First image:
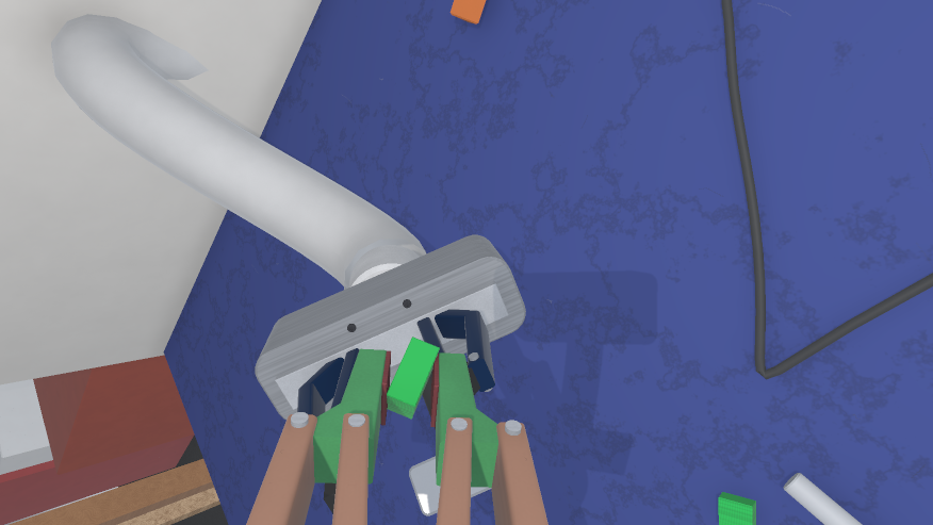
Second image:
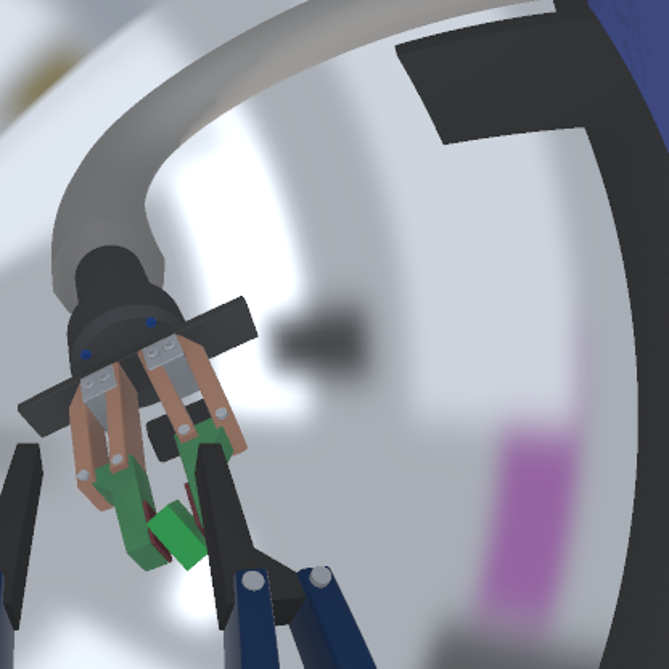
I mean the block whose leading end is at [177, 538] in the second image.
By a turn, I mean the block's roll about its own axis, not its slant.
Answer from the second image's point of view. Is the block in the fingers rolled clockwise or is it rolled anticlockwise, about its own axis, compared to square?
anticlockwise

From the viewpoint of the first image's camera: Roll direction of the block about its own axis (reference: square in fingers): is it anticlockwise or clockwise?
clockwise

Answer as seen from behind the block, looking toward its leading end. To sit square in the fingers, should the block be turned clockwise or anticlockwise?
anticlockwise

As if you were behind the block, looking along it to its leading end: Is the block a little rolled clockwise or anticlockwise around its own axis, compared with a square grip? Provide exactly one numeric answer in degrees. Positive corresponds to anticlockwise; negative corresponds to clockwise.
-20

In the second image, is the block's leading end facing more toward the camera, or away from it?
toward
